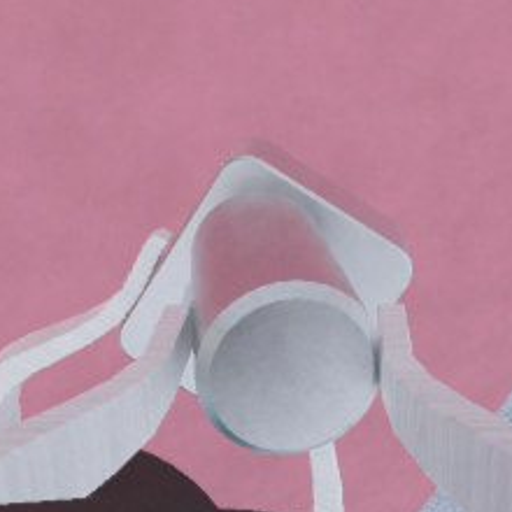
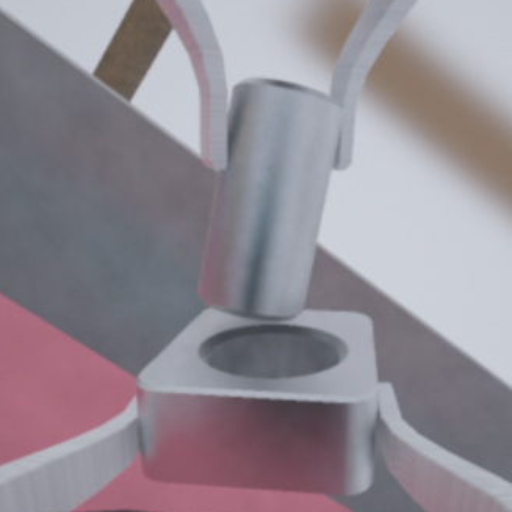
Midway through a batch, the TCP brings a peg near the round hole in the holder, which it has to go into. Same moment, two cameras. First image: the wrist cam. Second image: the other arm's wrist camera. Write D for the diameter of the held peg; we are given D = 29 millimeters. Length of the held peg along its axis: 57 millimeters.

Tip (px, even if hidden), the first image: [256, 251]
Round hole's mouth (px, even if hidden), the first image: [256, 322]
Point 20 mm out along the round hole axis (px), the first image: [245, 362]
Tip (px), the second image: [249, 308]
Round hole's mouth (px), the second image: [274, 347]
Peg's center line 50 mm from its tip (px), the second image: [284, 122]
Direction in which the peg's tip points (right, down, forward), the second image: [-0.20, 0.97, 0.15]
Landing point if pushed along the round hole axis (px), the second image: [249, 324]
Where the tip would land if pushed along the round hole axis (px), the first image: [259, 245]
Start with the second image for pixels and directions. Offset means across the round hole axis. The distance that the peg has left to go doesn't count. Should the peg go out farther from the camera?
No
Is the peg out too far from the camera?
Yes
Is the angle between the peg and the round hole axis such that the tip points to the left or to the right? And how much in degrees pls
Left, 11°
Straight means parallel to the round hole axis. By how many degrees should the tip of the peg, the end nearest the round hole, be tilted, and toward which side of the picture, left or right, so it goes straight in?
11° to the right
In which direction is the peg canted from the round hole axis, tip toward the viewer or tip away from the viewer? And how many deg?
Toward, 5°
